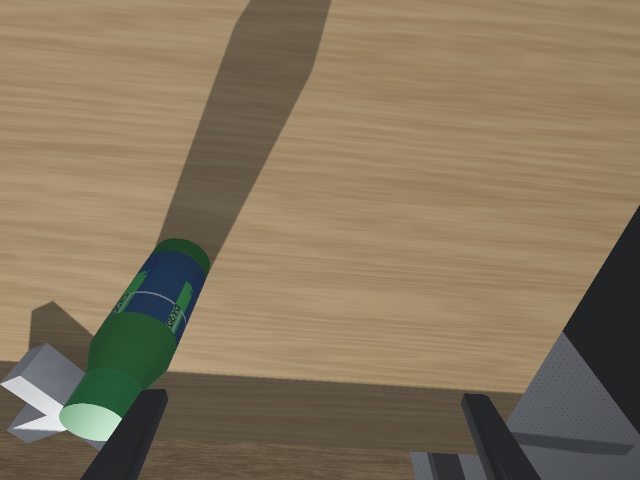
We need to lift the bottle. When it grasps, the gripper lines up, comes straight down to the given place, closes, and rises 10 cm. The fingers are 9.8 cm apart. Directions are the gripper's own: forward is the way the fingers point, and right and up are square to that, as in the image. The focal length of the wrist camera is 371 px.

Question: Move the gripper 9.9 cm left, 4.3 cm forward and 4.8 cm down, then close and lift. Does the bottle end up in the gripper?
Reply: Yes

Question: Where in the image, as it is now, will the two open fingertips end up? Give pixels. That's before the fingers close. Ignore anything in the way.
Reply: [17, 376] and [214, 379]

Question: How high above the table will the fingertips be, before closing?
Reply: 9.5 cm
